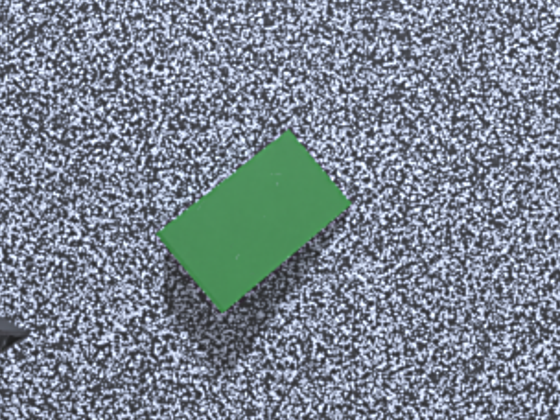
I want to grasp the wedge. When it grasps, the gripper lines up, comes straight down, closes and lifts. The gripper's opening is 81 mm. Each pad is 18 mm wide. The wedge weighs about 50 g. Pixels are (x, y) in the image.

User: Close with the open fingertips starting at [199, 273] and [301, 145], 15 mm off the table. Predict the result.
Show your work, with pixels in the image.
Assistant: Way in: a finger hits the wedge at [202, 290].
Answer: A finger hits the wedge on the way in.
